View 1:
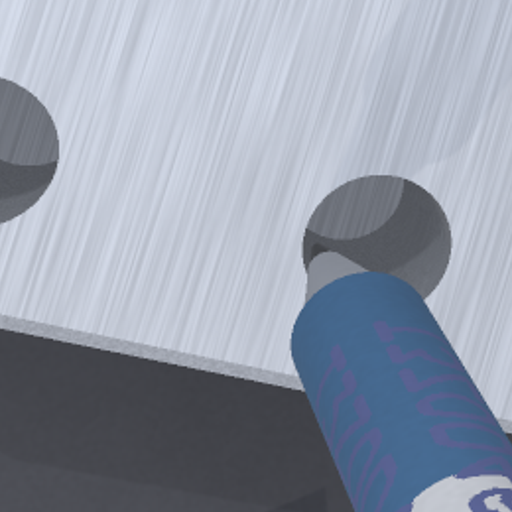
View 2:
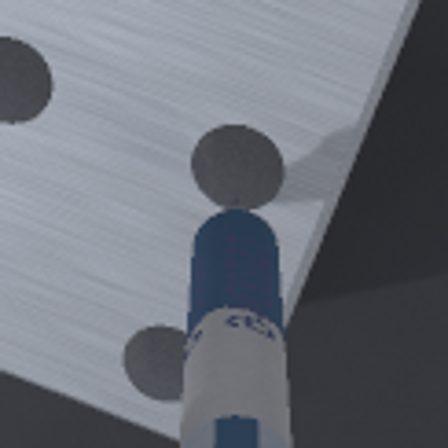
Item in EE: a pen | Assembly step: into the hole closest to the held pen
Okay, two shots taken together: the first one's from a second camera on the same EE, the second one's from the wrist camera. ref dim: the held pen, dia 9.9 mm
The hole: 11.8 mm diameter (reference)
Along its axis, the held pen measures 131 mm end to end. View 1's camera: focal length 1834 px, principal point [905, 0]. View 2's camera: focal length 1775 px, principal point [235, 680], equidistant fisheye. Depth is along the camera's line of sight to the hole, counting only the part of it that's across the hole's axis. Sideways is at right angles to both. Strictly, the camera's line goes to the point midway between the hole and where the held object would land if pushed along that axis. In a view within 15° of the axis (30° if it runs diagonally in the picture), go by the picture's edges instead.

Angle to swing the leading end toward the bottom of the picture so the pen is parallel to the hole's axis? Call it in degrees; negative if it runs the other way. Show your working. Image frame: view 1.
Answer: Leading end at [317, 249]
30 mm back along its center line: [397, 406]
If it were straight, that would be at [338, 318]
The difference has a component of 94.5 px toward the bottom of the picture
At about 15.07 px/mm, that's 94.5 / 15.07 = 6.3 mm
Its tail end leans asin(6.3 / 30) = 12° that way, so its leading end points toward the top of the picture
=> 12
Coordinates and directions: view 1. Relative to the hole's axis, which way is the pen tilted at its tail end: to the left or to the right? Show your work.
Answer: Leading end at [317, 249]
30 mm back along its center line: [397, 406]
If it were straight, that would be at [338, 318]
The difference has a component of 58.9 px to the right
At about 15.8 px/mm, that's 58.9 / 15.8 = 3.7 mm
Its tail end leans asin(3.7 / 30) = 7° that way, so its leading end points to the left
=> right
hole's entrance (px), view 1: [378, 246]
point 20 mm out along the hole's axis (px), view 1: [399, 288]
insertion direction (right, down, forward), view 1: [-0.35, -0.02, 0.94]
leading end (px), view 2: [235, 203]
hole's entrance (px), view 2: [237, 168]
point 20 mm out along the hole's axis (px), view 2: [200, 235]
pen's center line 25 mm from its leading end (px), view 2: [235, 270]
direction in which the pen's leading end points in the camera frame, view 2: [0.00, -0.54, 0.84]
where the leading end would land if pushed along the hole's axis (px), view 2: [235, 202]
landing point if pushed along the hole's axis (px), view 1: [317, 248]
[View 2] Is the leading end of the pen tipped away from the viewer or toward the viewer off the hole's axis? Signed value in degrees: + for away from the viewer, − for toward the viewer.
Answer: 12
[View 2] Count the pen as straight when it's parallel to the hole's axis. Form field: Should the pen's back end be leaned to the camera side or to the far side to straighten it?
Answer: The back end should be leaned 12° to the far side.
